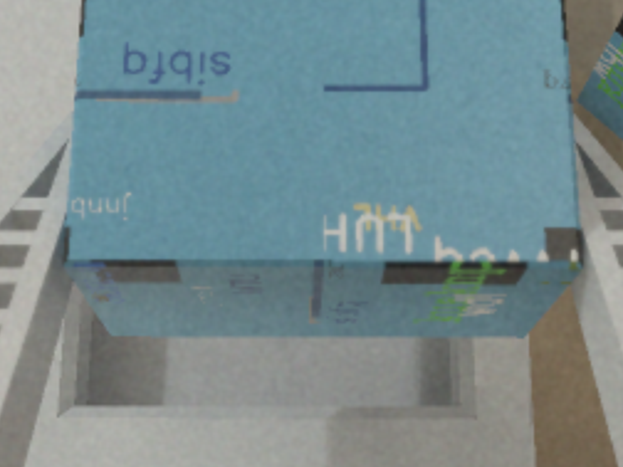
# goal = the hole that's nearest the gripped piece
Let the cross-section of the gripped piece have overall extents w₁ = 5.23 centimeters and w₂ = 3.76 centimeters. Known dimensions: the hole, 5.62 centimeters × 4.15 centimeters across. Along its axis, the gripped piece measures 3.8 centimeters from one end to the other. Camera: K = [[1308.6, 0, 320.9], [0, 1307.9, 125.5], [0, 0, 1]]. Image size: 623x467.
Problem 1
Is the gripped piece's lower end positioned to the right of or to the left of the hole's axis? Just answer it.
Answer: Right
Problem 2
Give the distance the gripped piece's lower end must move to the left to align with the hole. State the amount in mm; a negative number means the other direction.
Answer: 6.9
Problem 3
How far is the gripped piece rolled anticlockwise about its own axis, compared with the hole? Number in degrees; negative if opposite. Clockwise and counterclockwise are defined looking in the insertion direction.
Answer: 0
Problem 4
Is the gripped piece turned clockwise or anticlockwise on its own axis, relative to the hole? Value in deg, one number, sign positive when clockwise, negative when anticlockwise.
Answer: 0
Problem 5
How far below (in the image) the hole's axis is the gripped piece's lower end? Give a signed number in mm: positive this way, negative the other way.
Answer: -2.6
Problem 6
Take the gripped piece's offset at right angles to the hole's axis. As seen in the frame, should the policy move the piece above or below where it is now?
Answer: Below
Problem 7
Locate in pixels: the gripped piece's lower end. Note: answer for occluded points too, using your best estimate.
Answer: (318, 196)
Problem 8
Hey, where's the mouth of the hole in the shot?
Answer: (269, 264)
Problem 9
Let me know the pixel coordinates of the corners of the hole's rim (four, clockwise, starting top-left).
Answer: (89, 133), (452, 135), (462, 404), (72, 403)
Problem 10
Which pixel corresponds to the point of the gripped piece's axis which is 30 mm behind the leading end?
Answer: (322, 117)
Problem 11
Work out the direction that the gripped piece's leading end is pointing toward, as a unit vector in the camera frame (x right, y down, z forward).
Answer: [-0.02, 0.34, 0.94]
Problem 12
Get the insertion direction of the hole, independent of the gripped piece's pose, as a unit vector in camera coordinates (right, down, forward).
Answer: [-0.02, 0.35, 0.94]
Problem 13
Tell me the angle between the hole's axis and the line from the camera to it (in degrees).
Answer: 14°
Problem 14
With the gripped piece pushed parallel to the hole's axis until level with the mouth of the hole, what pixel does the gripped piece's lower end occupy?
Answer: (315, 247)
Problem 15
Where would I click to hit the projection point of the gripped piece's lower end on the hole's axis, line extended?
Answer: (265, 215)
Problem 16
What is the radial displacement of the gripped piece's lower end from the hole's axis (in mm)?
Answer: 7.4 mm
